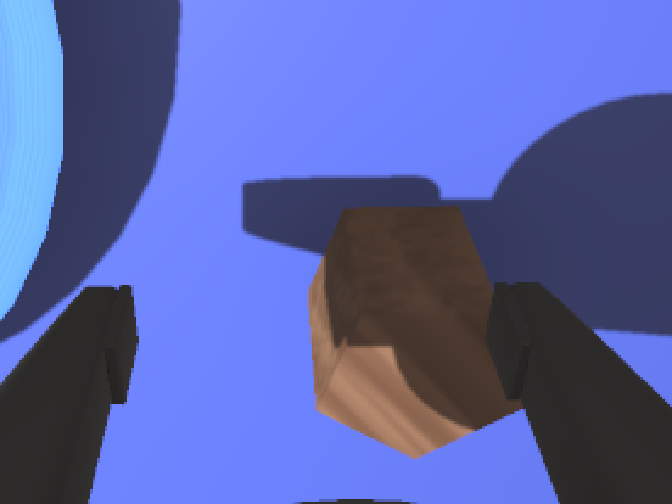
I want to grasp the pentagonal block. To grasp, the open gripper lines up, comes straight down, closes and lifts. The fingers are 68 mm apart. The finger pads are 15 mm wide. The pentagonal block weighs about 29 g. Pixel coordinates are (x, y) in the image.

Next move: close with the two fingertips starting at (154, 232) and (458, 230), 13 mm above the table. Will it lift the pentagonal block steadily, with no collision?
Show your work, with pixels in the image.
Way in: a finger hits the pentagonal block at (486, 312).
Answer: No
